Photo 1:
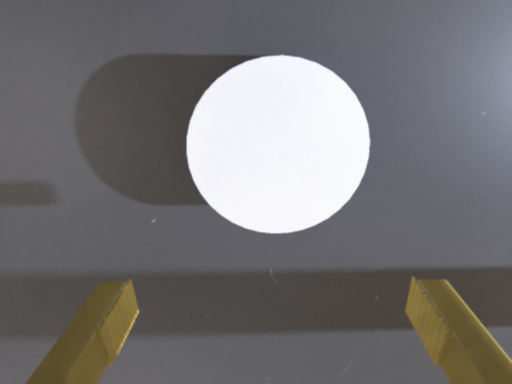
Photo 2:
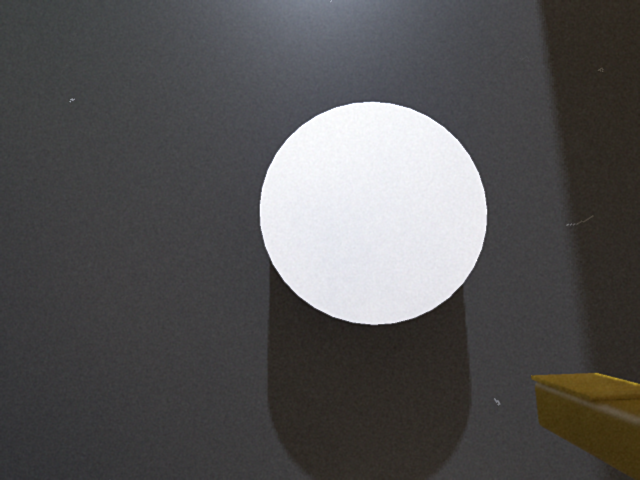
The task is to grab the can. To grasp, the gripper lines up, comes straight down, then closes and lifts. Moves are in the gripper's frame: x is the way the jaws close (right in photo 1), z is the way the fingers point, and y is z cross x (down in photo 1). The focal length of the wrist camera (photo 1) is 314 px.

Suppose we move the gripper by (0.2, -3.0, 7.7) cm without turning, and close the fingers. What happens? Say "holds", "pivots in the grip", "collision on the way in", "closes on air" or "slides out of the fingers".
holds

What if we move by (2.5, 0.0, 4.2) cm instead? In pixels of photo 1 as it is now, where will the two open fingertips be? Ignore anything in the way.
(220, 233) and (424, 231)

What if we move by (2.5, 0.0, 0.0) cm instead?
(206, 295) and (484, 294)
